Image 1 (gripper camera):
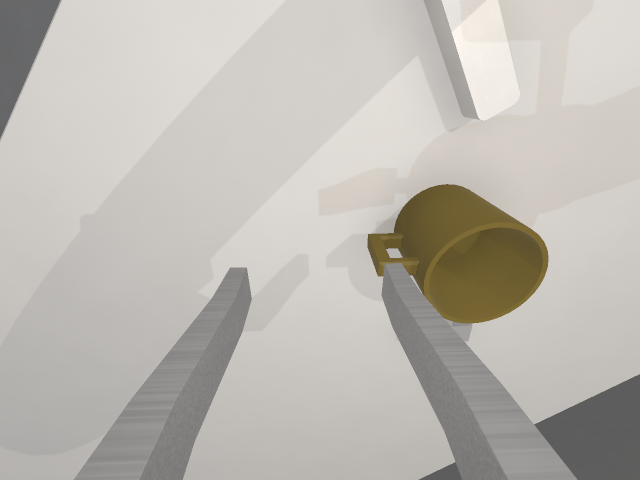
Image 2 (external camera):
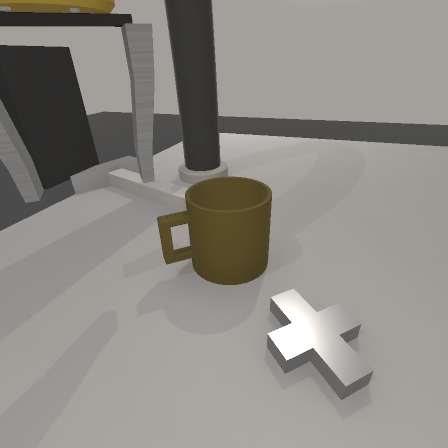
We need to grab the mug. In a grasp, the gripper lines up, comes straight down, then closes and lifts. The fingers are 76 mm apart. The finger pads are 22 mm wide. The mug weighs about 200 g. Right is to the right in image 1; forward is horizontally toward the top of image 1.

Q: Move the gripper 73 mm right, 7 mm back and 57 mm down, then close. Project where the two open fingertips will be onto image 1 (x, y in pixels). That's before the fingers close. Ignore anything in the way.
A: (360, 245) and (460, 242)

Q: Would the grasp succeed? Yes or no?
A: Yes

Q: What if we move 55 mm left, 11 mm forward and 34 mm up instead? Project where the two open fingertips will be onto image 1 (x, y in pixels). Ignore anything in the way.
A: (105, 311) and (278, 306)

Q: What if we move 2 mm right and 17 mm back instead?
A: (256, 307) and (383, 303)

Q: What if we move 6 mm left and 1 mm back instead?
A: (238, 285) and (372, 282)

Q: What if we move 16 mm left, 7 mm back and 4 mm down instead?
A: (224, 289) and (353, 286)
